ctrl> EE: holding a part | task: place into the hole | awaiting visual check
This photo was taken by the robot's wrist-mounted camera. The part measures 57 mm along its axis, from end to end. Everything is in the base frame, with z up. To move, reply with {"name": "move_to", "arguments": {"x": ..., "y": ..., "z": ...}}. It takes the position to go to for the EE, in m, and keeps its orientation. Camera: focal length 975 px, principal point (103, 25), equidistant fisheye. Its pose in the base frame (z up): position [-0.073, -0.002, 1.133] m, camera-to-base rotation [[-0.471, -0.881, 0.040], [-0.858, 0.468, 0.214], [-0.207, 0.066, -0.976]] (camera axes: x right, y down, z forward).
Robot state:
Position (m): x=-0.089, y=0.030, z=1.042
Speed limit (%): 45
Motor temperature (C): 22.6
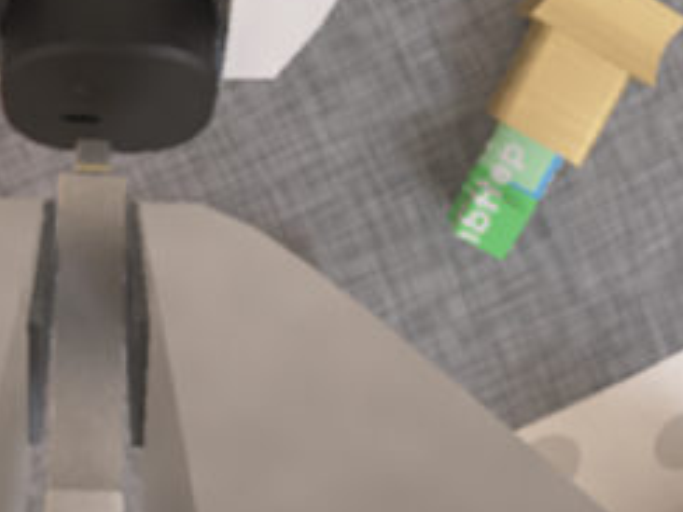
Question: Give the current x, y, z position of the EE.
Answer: x=-0.089, y=0.030, z=1.042

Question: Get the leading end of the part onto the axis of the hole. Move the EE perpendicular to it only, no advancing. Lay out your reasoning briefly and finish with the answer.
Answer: Now at x=-0.089, y=0.030, z=1.042
Move by x=0.001, y=0.001, z=0.000
x: -0.089 + 0.001 = -0.088
y: 0.030 + 0.001 = 0.031
z: 1.042 + 0.000 = 1.042
Final answer: {"name": "move_to", "arguments": {"x": -0.088, "y": 0.031, "z": 1.042}}
